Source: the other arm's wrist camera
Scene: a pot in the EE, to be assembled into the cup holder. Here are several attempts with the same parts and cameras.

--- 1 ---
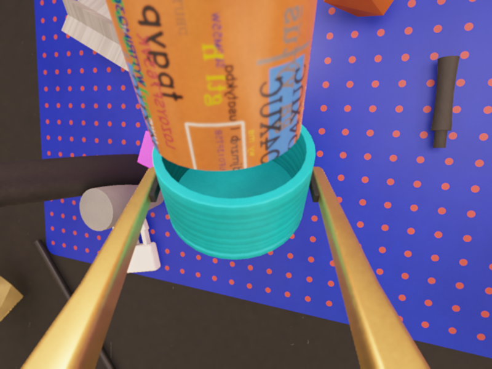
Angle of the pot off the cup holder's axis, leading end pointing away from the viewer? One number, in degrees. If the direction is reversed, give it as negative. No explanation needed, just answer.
-6

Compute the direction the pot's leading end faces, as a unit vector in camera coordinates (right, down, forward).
[0.04, 0.76, 0.65]

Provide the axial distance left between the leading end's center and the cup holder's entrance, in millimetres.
8.7 mm

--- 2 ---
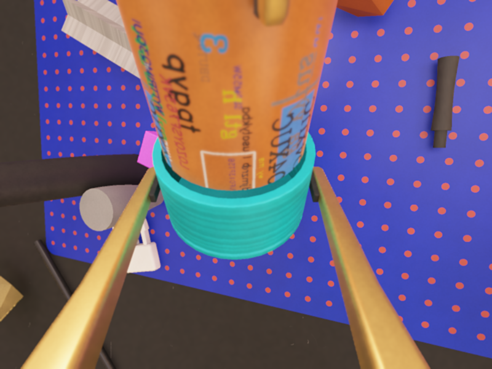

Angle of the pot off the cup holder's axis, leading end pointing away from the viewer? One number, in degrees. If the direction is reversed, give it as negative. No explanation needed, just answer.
0

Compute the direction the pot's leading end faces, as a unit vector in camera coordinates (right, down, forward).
[0.00, 0.69, 0.73]

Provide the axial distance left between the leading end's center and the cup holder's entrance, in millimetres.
2.5 mm

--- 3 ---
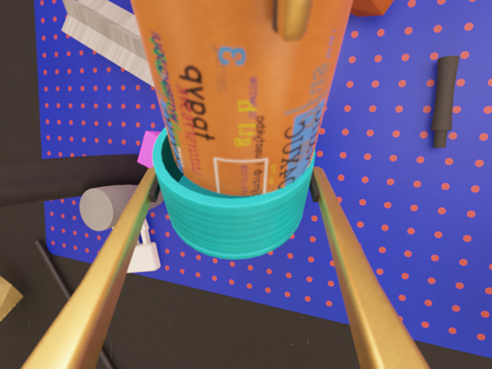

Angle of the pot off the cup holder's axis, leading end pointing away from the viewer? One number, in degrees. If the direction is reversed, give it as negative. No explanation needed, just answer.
0

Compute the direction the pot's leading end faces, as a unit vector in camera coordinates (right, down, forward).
[0.00, 0.69, 0.73]

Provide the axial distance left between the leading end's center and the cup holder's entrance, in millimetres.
0.1 mm
